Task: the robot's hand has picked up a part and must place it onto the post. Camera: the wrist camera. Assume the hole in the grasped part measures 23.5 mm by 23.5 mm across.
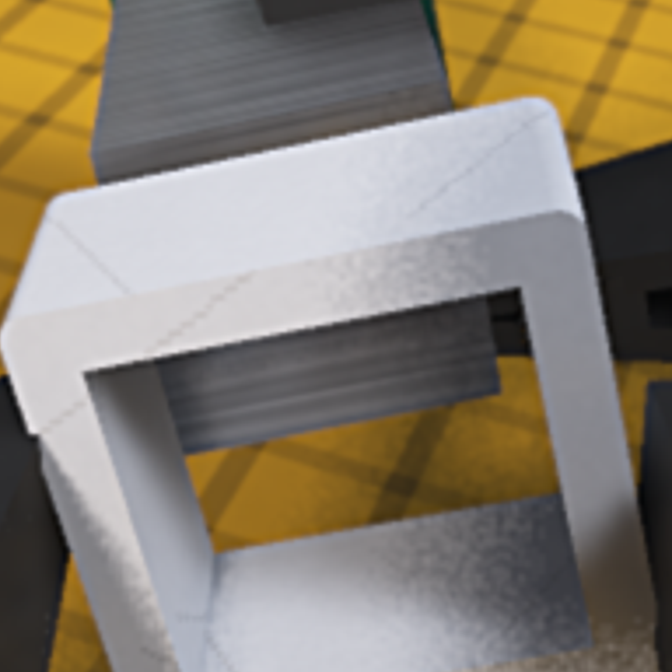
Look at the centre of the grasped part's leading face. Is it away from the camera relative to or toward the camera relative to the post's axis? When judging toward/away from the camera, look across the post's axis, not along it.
away

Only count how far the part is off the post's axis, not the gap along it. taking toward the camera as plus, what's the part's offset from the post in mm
-5.0 mm

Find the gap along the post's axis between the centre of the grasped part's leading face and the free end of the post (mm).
3.6 mm

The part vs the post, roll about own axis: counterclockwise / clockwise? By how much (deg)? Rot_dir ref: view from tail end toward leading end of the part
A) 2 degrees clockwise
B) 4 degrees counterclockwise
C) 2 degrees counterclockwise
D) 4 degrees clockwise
C

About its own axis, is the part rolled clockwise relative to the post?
no

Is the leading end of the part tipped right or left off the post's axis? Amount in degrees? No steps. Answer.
right, 4 degrees

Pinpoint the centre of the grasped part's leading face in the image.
(348, 370)

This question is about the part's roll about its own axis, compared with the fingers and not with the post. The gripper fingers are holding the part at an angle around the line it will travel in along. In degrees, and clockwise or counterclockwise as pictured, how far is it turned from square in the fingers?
13 degrees, counterclockwise

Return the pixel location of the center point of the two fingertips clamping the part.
(354, 451)

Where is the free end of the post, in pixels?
(303, 278)

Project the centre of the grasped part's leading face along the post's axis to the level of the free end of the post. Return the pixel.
(344, 343)

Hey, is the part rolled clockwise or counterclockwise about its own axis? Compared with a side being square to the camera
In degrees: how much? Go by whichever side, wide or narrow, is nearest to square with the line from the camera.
counterclockwise, 13 degrees

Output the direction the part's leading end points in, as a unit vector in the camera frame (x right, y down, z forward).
[0.04, -0.45, 0.89]

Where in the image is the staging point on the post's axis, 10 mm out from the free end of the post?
(311, 351)
